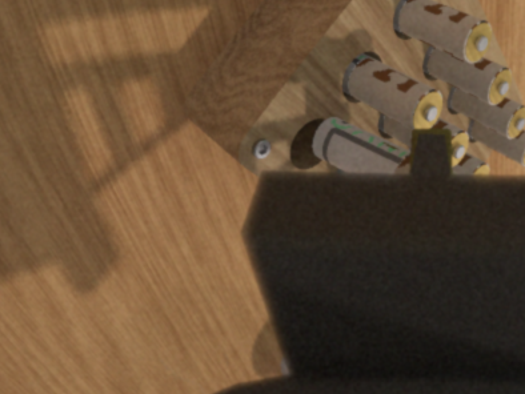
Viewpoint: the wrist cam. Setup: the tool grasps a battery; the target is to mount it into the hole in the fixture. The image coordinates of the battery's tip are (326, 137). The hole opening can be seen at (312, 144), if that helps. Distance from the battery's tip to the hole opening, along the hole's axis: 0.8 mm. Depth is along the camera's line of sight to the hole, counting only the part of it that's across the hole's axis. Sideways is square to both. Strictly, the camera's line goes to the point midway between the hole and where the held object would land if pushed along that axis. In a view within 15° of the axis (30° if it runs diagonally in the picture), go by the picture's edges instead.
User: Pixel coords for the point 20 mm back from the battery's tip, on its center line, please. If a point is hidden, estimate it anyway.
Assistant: (393, 169)

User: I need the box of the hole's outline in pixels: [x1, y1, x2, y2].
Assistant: [289, 118, 333, 169]

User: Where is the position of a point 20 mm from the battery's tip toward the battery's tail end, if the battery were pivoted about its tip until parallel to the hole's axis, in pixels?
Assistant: (385, 175)

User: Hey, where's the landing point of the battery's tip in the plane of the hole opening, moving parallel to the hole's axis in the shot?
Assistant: (324, 135)

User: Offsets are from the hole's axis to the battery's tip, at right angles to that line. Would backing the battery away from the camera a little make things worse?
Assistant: Yes

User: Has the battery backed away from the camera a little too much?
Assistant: Yes

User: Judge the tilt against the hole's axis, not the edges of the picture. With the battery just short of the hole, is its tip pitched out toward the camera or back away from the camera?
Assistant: Out toward the camera

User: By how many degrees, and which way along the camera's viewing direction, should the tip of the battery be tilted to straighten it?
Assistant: 5° away from the camera
